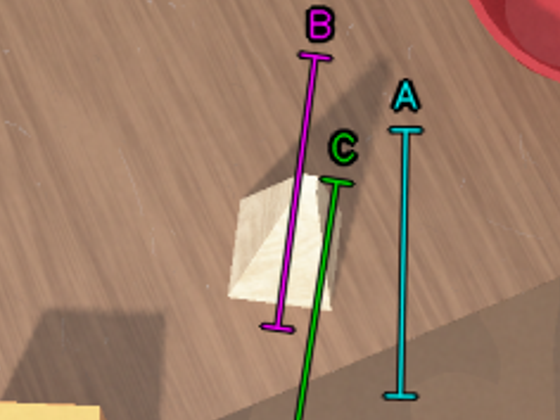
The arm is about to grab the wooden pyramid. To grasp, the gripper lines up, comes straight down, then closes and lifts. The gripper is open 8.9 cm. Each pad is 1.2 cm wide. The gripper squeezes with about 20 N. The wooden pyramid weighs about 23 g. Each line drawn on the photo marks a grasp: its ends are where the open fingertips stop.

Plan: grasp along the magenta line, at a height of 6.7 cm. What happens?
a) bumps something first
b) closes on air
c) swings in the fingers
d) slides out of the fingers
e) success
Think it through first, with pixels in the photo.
Open fingertips: (277, 328) and (315, 56)
Way in: clear.
The fingers overlap it by 0.3 cm from their tips.
Width at the pads: 0.6 cm
Once gripped, the pads press on it about 15° from head-on.
Weight: about 23 g
Center of mass: (290, 236), 0.0 cm horizontally from the middle of where it's gripped
The pads can hold that.
Answer: e
